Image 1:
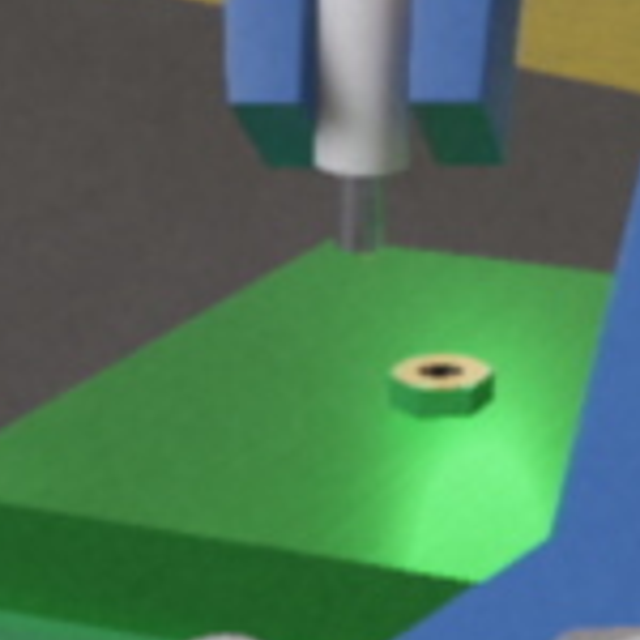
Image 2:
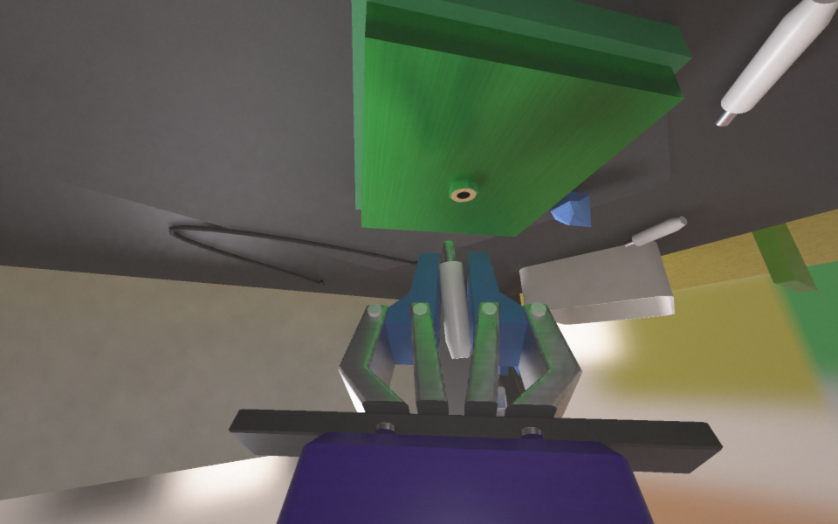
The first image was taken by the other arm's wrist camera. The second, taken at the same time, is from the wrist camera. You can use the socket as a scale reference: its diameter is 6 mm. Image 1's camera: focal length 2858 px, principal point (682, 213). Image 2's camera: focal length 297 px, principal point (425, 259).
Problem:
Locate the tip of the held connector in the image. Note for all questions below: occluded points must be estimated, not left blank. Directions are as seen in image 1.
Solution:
(357, 254)
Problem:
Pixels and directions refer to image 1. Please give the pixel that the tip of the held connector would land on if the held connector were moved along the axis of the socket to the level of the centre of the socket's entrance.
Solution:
(360, 397)
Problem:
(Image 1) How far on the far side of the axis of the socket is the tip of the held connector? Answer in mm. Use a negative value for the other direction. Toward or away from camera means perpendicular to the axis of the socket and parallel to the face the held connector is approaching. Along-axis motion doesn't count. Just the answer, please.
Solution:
-9
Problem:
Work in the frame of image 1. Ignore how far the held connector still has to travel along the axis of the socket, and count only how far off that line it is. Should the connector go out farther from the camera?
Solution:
Yes
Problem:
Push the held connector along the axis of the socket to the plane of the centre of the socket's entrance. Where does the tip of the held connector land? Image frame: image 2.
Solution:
(445, 207)
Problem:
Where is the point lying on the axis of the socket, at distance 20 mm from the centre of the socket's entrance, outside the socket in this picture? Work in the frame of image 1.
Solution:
(439, 212)
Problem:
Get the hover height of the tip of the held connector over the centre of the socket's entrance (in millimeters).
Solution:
18
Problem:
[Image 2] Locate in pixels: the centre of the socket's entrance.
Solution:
(463, 195)
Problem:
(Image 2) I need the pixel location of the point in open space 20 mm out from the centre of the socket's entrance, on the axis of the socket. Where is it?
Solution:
(467, 237)
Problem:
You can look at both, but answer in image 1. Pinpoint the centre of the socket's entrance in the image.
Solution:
(440, 371)
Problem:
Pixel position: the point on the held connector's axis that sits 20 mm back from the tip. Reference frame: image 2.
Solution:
(452, 285)
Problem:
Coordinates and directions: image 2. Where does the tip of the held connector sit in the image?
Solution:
(447, 242)
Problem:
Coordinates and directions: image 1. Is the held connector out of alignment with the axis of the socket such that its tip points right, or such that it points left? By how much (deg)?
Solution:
3 degrees left
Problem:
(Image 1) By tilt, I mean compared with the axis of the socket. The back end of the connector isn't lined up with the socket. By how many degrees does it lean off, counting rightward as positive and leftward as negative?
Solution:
+3°
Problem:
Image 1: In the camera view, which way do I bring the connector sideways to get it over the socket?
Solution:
To the right
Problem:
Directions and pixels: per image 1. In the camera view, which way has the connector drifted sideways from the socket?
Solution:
To the left
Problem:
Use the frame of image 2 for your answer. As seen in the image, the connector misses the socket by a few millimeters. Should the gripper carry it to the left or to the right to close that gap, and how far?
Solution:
To the right, 9 mm
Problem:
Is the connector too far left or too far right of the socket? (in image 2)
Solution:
left
